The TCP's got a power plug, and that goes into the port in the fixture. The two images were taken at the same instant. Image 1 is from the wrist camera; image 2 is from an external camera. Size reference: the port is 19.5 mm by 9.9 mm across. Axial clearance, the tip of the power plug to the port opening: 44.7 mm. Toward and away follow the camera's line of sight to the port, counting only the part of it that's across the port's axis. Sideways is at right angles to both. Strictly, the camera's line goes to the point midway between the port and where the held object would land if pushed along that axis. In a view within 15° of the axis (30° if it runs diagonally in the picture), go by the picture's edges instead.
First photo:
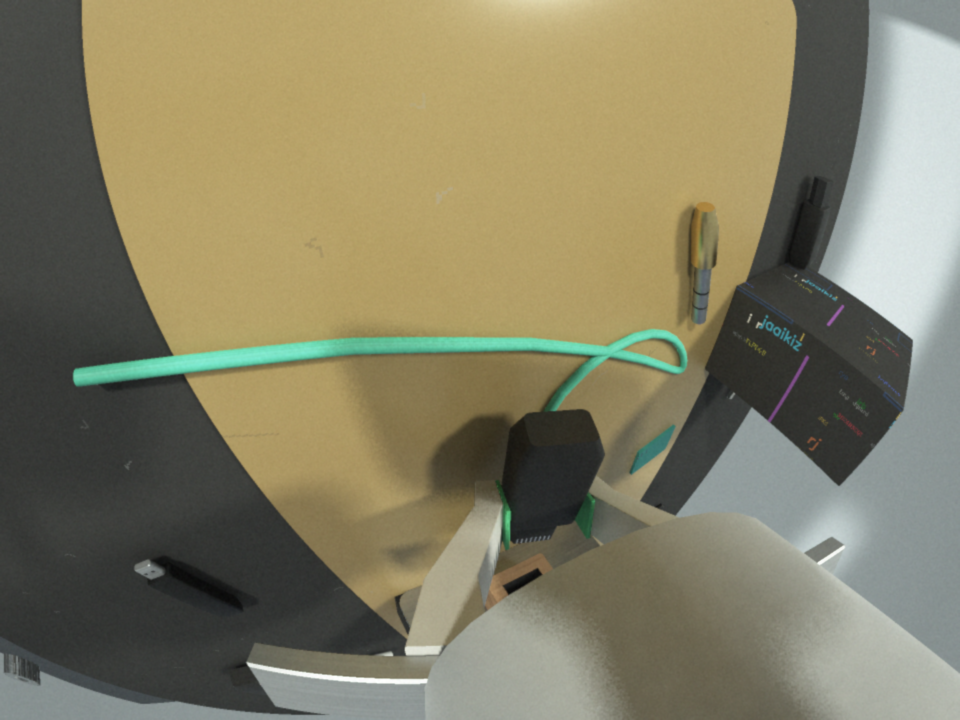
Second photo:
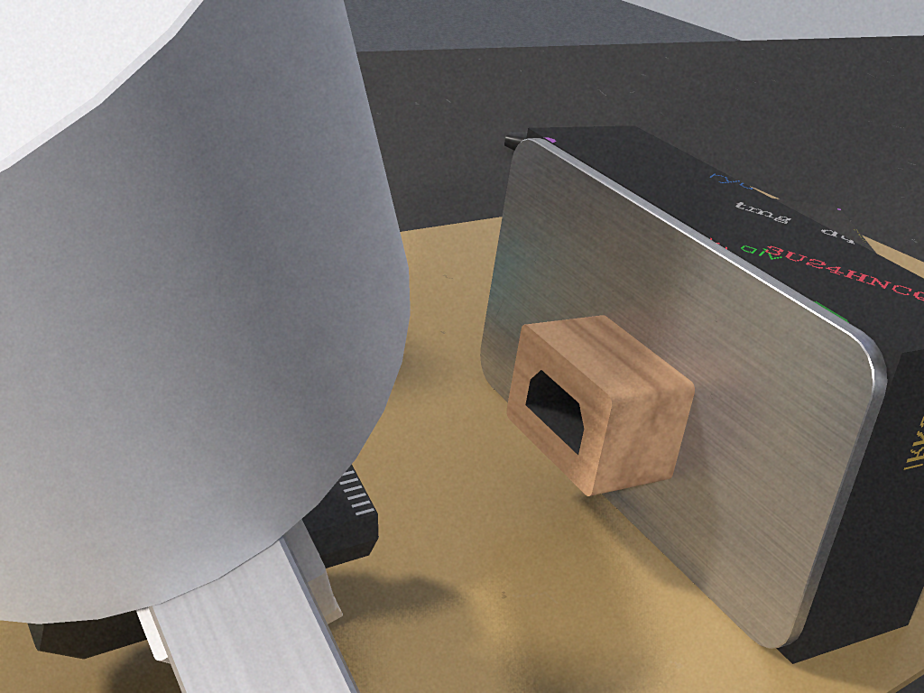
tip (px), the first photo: (529, 531)
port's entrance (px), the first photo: (526, 584)
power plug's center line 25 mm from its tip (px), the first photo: (541, 495)
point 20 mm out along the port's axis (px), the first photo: (537, 568)
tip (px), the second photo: (354, 496)
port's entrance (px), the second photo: (555, 407)
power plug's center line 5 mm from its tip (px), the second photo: (329, 503)
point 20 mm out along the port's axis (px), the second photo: (467, 422)
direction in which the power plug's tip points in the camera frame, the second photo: [0.82, -0.16, 0.56]
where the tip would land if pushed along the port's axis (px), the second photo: (564, 456)
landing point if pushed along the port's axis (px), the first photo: (506, 576)
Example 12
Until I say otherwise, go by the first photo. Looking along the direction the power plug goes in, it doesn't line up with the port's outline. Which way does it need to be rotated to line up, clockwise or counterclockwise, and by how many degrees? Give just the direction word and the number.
counterclockwise 22
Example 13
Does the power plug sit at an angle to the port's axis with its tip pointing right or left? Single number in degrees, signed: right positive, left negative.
3
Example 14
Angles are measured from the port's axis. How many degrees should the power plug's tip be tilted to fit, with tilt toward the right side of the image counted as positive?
-3°
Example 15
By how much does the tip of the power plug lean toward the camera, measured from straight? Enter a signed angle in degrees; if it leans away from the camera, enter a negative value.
-5°
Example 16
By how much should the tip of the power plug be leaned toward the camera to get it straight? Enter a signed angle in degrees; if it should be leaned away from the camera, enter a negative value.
5°
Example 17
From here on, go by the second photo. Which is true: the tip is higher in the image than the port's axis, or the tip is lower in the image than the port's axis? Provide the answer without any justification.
lower
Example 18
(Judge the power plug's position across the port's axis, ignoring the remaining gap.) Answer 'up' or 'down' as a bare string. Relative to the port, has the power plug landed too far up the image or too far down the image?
down
